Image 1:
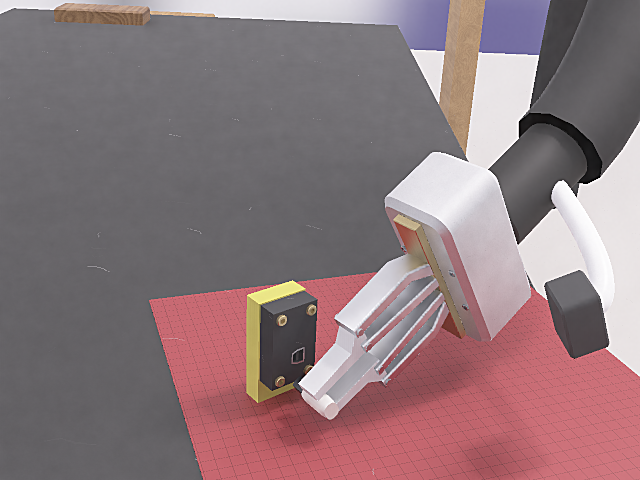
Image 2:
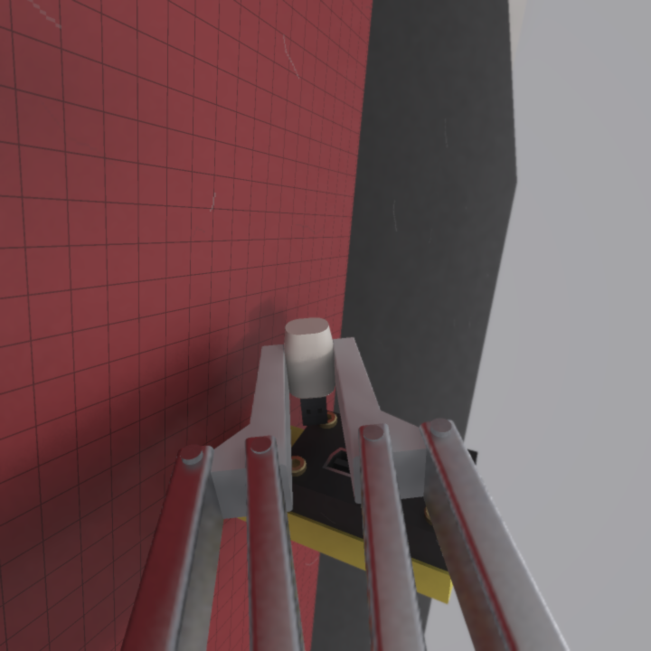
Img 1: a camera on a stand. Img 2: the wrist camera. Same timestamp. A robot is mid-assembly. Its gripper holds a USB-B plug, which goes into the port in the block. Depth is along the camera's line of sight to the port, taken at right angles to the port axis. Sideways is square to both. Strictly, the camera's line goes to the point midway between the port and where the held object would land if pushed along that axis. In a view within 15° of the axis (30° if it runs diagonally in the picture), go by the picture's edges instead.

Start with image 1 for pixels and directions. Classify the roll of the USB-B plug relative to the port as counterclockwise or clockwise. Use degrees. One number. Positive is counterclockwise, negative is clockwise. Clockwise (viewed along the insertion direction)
31

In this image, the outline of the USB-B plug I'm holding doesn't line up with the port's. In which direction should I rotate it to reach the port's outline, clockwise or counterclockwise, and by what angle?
Clockwise, 31°.

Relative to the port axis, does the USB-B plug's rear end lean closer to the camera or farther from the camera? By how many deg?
1° closer
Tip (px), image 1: (298, 383)
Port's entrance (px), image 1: (298, 356)
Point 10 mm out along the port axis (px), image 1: (307, 363)
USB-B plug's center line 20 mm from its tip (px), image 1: (317, 399)
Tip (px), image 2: (314, 417)
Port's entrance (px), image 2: (344, 461)
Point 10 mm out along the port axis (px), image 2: (343, 437)
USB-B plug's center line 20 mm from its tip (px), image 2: (310, 366)
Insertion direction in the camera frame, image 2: [0.06, 0.86, 0.51]
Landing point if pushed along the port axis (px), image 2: (316, 437)
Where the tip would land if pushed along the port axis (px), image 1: (289, 376)
